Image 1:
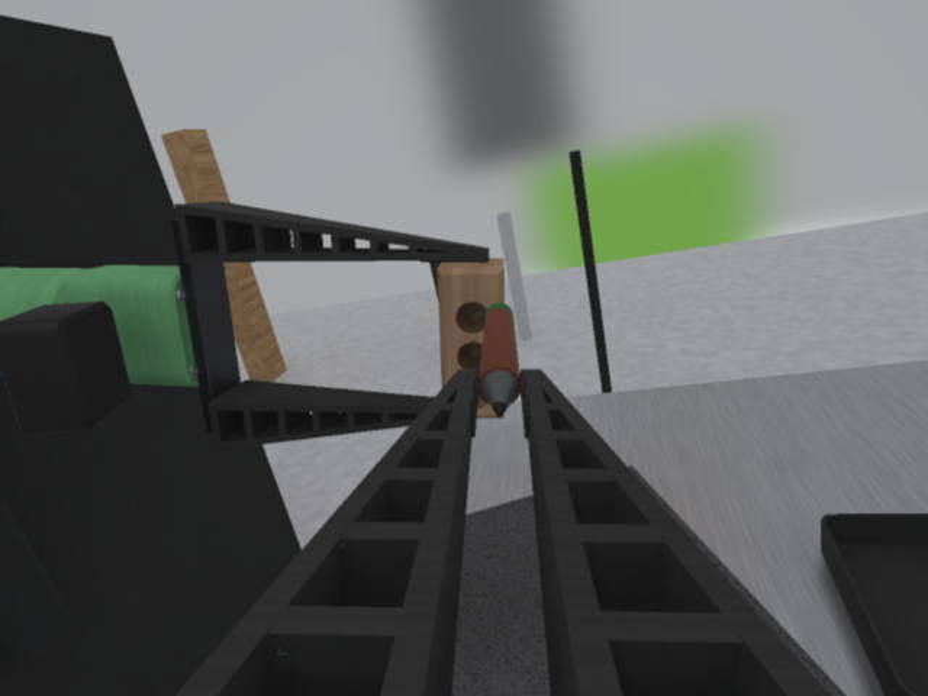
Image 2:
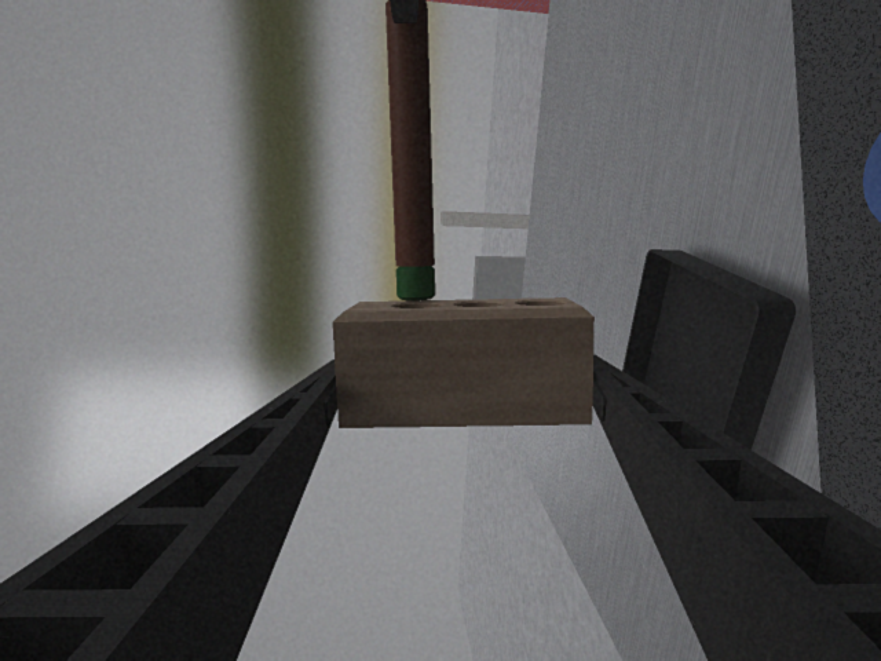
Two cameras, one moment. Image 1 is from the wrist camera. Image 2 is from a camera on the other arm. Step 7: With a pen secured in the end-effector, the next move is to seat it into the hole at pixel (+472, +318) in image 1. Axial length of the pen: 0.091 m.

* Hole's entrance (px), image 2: (417, 305)
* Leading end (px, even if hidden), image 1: (499, 315)
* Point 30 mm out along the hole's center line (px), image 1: (468, 340)
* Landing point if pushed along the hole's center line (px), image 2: (416, 300)
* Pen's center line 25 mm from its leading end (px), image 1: (499, 333)
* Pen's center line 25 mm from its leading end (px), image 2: (413, 205)
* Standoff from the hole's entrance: 0 mm
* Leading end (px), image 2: (416, 298)

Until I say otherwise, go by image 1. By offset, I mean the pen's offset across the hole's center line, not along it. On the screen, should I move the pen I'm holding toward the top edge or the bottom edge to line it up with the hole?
bottom

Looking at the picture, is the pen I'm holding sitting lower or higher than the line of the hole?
higher
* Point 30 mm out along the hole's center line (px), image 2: (413, 184)

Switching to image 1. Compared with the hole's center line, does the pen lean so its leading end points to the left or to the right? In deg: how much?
0°

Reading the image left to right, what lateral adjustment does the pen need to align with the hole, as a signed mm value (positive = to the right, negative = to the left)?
-10 mm
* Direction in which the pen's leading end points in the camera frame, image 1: [0.04, -0.28, 0.96]
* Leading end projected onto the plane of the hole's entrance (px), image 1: (499, 315)
